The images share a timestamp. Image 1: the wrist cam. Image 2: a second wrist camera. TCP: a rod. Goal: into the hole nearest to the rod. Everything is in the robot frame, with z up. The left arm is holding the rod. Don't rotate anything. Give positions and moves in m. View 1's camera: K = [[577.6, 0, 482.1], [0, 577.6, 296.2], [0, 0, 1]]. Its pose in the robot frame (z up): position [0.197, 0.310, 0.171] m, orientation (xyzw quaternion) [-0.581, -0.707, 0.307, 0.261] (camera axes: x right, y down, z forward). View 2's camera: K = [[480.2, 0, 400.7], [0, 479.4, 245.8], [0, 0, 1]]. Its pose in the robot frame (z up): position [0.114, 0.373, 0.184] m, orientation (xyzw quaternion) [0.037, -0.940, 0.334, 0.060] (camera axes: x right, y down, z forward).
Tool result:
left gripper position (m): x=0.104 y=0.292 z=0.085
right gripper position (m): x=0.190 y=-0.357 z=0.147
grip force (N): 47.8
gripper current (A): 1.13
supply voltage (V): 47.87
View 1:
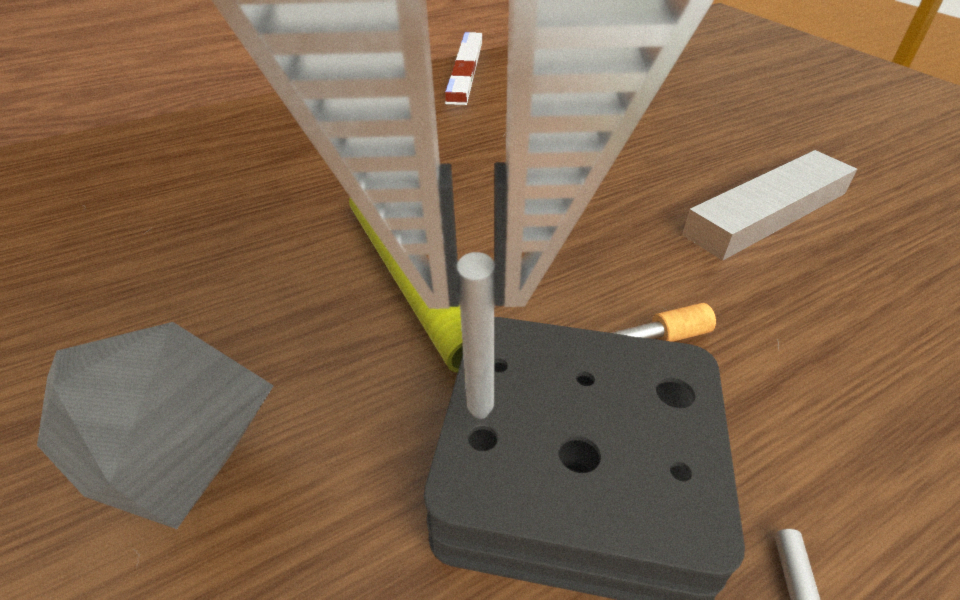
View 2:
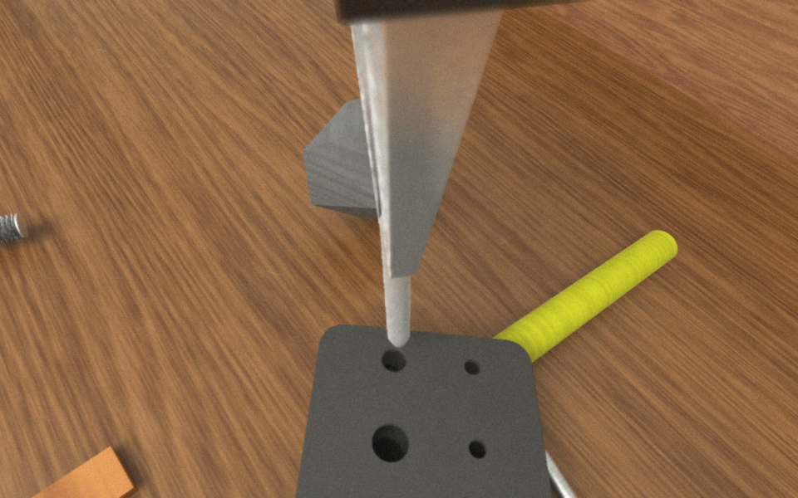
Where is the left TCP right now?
x=0.104 y=0.292 z=0.085
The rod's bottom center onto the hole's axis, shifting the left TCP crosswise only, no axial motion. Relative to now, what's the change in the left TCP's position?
x=0.000 y=0.001 z=0.000
